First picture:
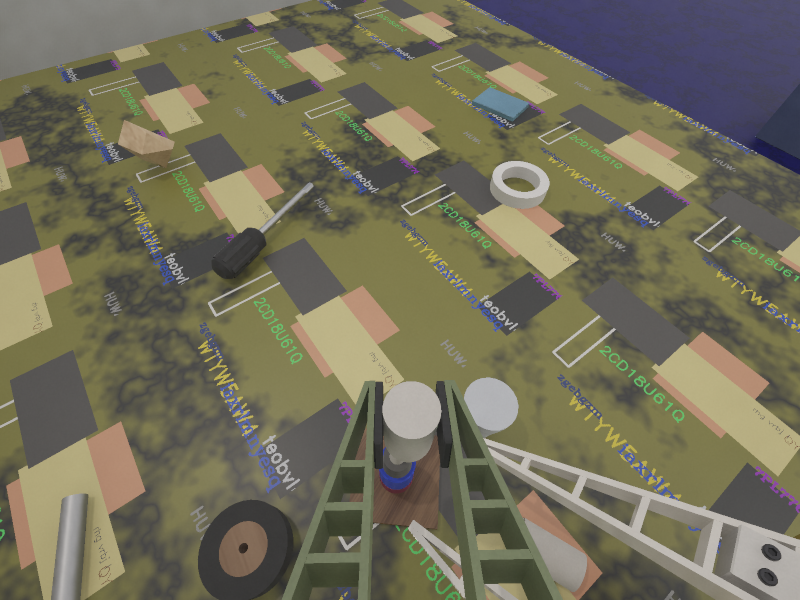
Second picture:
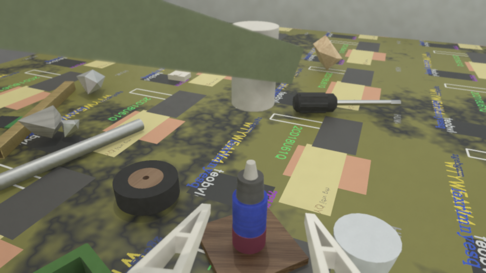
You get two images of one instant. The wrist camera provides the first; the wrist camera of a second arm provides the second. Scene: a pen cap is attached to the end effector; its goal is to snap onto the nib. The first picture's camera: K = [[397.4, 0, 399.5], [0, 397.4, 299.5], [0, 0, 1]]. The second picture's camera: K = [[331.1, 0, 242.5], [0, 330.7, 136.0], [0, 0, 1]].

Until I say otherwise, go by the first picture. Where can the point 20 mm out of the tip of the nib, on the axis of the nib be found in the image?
(398, 439)
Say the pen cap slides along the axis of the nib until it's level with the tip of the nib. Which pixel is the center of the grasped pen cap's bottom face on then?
(405, 457)
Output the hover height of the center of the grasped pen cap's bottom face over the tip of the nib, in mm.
30 mm
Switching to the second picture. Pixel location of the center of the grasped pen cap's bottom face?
(252, 103)
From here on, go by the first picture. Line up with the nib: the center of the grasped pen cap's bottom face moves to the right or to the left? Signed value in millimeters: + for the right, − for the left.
-3
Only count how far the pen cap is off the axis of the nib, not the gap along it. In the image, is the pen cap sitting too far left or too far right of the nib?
Right
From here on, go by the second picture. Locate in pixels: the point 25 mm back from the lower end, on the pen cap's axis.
(254, 38)
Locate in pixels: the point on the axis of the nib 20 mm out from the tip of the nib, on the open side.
(252, 122)
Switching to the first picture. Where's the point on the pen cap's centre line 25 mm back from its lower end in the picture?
(411, 413)
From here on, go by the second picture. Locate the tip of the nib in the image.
(250, 162)
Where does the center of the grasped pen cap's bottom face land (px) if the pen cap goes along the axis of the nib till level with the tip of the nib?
(251, 166)
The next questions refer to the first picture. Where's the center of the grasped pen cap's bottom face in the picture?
(408, 436)
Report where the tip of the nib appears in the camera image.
(397, 452)
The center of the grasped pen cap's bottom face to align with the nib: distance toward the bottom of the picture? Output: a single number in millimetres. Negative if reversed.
-2
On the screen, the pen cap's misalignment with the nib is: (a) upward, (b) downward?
(b) downward
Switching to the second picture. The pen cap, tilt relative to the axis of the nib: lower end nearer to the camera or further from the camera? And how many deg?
0°
